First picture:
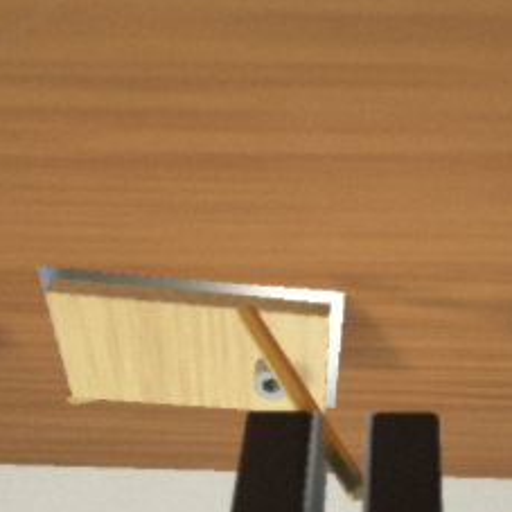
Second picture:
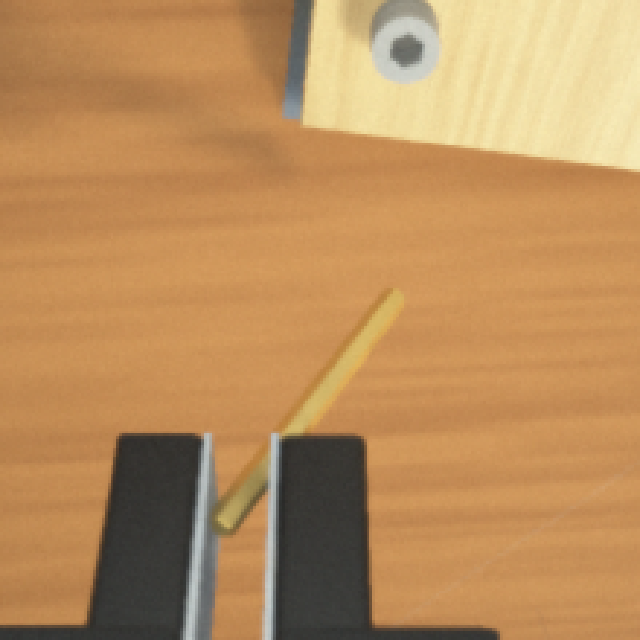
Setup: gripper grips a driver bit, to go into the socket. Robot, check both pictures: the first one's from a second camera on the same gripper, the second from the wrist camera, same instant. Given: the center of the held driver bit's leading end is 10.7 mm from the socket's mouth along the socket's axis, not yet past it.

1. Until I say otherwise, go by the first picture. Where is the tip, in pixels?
x=245, y=311
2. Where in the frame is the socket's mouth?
x=272, y=386
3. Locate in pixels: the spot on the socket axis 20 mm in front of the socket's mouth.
x=262, y=461
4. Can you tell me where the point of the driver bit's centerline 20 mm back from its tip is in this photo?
x=294, y=388
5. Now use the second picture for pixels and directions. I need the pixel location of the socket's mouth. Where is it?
x=406, y=51
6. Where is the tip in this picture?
x=394, y=297
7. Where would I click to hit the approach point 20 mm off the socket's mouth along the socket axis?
x=411, y=157
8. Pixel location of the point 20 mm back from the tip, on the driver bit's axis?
x=320, y=393
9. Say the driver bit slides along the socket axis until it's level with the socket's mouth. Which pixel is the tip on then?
x=393, y=243
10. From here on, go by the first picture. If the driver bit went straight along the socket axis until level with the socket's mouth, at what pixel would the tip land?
x=252, y=273
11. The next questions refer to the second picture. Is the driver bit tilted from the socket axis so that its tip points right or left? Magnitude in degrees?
right, 26.3°
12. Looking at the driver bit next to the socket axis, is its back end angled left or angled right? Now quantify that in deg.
left, 26.3°
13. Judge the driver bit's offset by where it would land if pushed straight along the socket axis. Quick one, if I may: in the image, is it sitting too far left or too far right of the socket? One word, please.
left
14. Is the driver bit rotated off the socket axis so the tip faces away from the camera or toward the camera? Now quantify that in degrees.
away, 5.6°
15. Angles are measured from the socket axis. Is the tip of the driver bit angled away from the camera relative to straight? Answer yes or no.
yes
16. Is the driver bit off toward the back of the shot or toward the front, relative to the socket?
Toward the back
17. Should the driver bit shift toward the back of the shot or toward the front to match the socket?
Toward the front
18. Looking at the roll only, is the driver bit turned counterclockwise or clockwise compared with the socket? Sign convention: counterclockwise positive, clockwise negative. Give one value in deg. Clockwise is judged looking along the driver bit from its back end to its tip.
6.3
